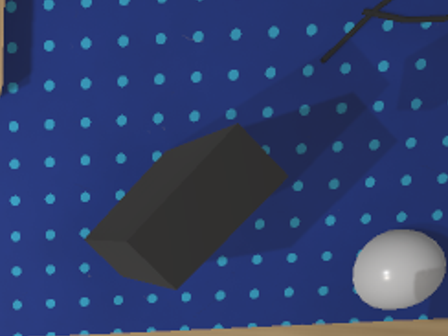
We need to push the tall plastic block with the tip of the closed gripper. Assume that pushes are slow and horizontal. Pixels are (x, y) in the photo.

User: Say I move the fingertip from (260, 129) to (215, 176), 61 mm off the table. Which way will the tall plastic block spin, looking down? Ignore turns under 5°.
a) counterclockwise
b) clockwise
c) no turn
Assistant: c
